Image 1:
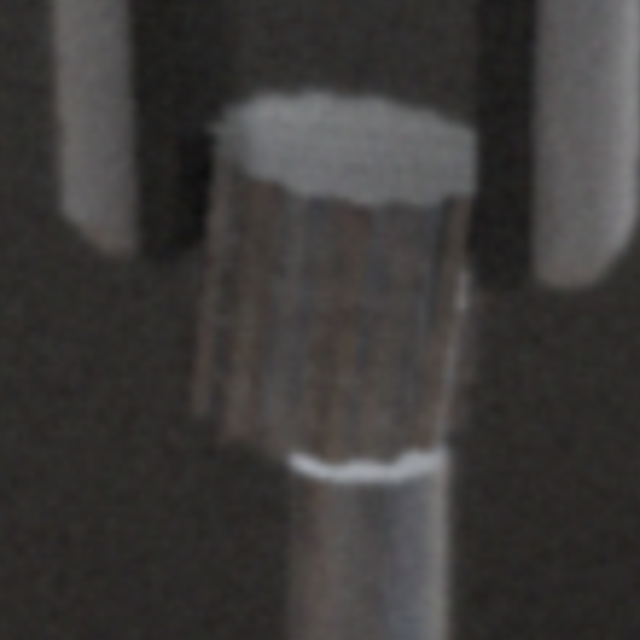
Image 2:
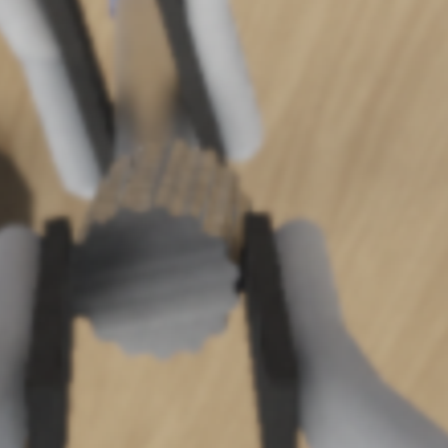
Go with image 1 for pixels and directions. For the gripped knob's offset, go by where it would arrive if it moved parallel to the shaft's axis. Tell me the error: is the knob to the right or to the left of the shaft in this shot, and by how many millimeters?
To the left, 2.5 millimeters

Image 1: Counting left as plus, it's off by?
2.5 mm

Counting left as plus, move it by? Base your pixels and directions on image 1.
-2.5 mm

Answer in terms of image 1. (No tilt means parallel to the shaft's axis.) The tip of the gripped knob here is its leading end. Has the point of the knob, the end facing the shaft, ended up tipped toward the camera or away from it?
Away from it

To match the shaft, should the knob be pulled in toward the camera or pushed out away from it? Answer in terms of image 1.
Pushed out

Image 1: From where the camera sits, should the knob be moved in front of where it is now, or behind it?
behind

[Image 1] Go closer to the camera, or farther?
Farther.

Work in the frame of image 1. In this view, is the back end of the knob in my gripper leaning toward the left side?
No

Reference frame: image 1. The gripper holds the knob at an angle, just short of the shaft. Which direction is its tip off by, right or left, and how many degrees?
Left, 7 degrees

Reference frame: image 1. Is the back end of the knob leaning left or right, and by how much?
Right, 7°
